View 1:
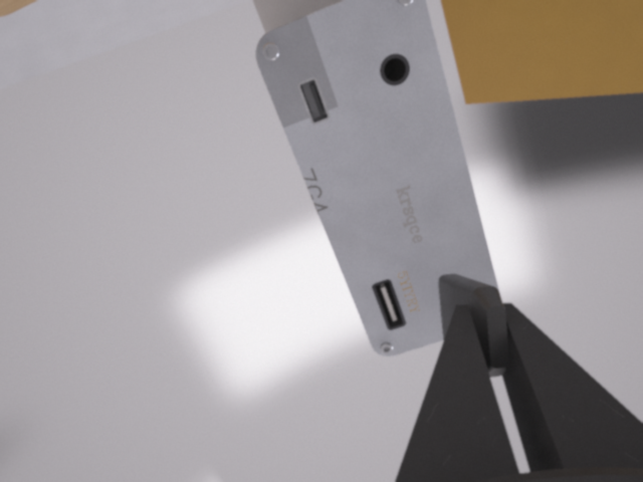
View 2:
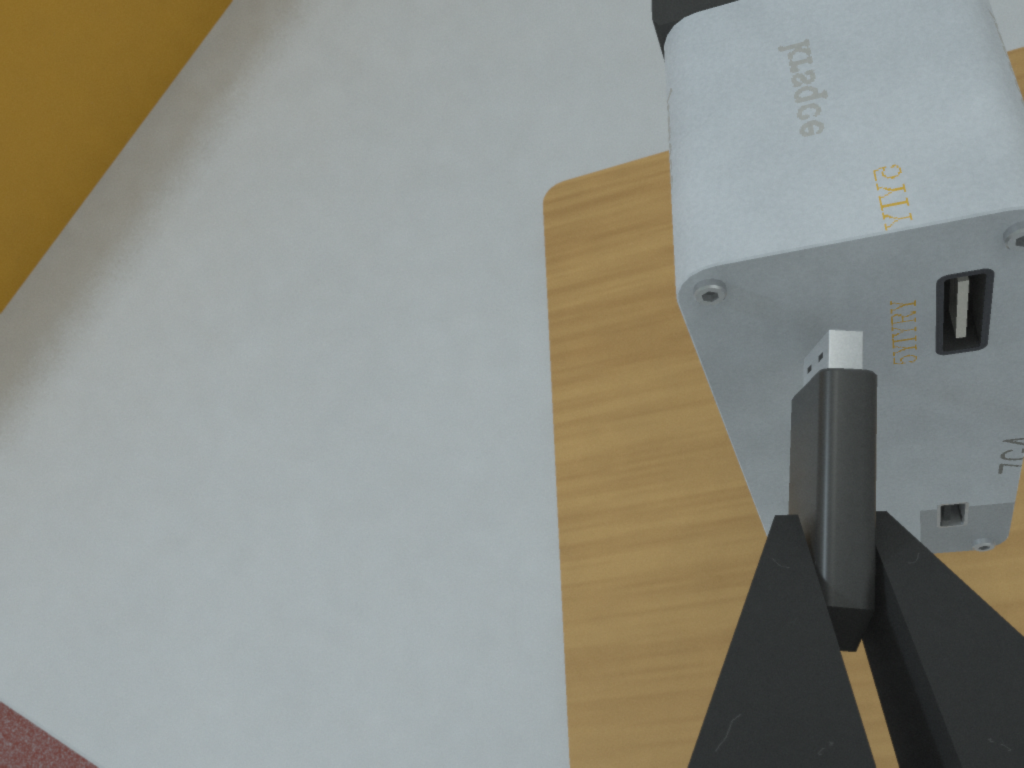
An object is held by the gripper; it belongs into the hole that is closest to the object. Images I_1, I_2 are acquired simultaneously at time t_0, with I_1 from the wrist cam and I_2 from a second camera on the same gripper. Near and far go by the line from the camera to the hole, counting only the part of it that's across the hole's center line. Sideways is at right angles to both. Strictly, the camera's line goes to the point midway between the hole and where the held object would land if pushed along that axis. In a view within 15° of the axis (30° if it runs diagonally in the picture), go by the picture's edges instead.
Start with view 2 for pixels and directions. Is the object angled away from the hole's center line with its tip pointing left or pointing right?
right
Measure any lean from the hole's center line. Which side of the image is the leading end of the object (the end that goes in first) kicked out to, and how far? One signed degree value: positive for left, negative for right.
-10°
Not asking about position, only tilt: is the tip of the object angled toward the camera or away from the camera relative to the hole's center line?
toward
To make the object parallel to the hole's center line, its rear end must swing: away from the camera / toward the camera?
toward
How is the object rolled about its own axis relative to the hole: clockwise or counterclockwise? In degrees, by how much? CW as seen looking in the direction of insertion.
clockwise, 16 deg
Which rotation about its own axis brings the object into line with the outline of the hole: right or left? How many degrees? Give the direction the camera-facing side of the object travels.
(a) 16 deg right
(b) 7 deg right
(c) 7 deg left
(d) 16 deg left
d
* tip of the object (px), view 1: [445, 306]
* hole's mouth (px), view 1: [389, 305]
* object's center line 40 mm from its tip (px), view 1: [490, 332]
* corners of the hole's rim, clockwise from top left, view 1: [374, 286], [388, 281], [403, 323], [390, 328]
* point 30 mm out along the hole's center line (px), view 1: [402, 353]
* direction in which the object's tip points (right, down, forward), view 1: [-0.05, -0.04, 1.00]
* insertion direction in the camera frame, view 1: [-0.02, -0.39, 0.92]
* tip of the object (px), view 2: [831, 345]
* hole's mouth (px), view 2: [963, 314]
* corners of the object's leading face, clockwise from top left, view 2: [829, 328], [864, 330], [834, 359], [803, 358]
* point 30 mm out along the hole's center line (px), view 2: [1007, 490]
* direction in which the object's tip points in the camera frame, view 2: [0.08, -0.98, 0.18]
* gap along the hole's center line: 5 mm
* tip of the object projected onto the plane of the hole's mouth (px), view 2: [827, 318]
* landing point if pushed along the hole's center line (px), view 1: [442, 299]
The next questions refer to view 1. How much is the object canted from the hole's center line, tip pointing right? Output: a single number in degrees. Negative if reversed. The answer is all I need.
-10
